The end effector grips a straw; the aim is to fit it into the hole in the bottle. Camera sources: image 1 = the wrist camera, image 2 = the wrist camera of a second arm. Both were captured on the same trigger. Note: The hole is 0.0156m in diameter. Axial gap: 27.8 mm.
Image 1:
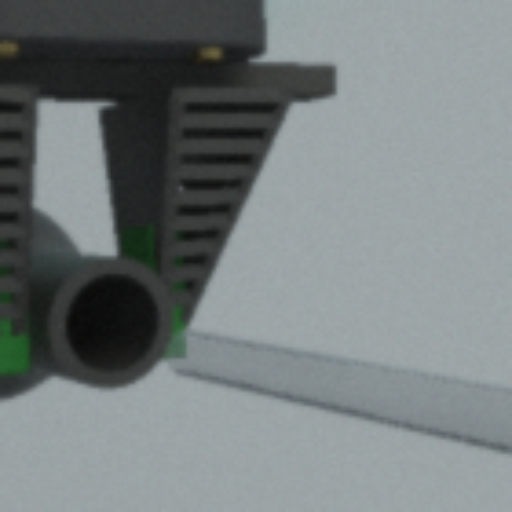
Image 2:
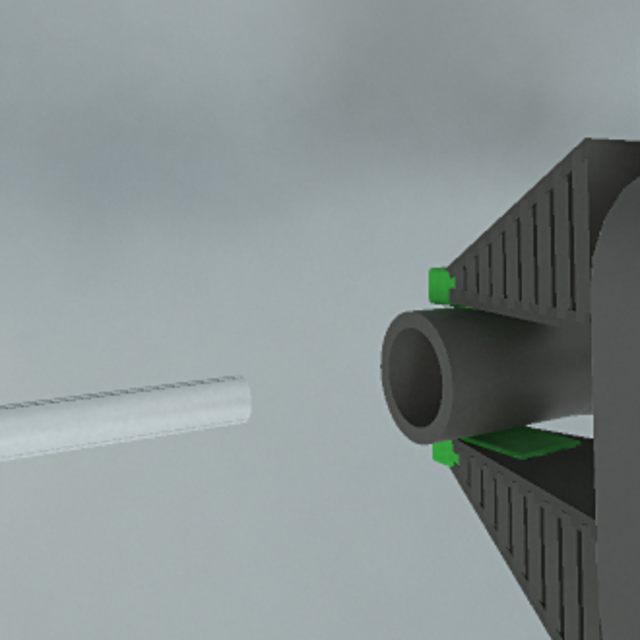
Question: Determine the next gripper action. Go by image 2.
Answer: It's lined up and straight, so push it straight in.
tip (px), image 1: (187, 353)
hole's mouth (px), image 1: (113, 322)
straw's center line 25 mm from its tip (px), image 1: (268, 369)
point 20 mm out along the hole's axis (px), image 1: (164, 332)
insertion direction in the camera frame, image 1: [-0.57, 0.04, 0.82]
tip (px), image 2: (242, 398)
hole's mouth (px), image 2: (414, 377)
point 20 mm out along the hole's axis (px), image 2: (298, 394)
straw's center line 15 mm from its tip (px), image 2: (135, 413)
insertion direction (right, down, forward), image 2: [0.85, 0.00, 0.52]
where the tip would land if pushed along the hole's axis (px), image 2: (406, 375)
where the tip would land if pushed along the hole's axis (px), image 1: (113, 337)
